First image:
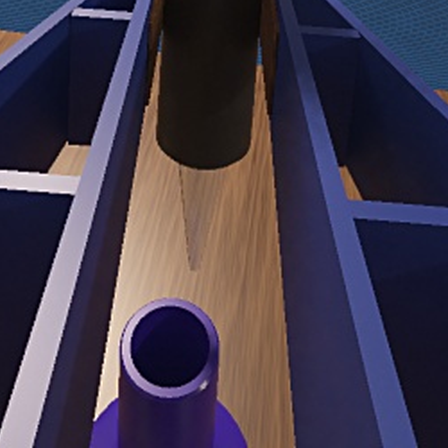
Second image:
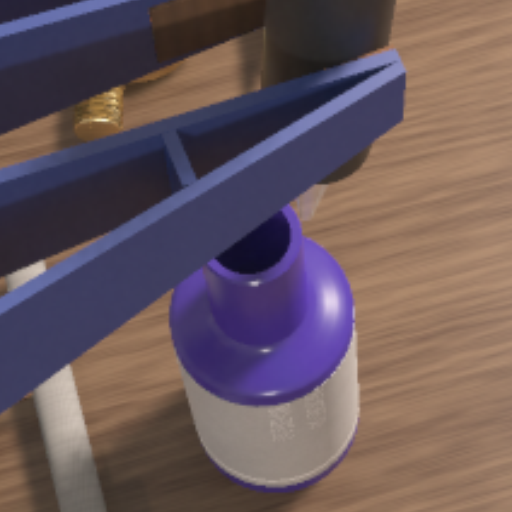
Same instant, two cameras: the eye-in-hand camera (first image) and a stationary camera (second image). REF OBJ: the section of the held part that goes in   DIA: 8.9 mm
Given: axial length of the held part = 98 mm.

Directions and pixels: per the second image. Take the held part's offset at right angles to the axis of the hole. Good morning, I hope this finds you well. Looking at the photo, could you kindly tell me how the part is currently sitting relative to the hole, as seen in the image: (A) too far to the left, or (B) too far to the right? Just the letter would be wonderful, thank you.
B

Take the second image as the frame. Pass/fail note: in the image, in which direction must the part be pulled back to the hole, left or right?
Left

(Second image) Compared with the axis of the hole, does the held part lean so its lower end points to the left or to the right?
left

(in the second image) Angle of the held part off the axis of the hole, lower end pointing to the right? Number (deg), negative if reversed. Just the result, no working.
-6
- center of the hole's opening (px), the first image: (169, 344)
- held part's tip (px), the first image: (194, 266)
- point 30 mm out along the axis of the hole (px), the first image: (176, 181)
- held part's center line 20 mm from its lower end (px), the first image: (202, 155)
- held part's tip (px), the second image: (306, 215)
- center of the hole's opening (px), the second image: (249, 235)
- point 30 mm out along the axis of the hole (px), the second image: (233, 137)
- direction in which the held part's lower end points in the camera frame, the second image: [-0.07, 0.52, 0.85]
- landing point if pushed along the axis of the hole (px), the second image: (307, 234)
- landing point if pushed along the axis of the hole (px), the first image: (192, 296)

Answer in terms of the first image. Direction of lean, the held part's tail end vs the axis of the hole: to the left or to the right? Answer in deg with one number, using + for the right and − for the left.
1

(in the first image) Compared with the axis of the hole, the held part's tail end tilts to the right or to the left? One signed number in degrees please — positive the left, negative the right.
-1

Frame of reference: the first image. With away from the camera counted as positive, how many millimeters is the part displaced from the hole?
8 mm

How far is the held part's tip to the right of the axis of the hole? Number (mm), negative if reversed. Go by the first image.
3

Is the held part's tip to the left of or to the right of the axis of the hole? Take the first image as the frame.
right
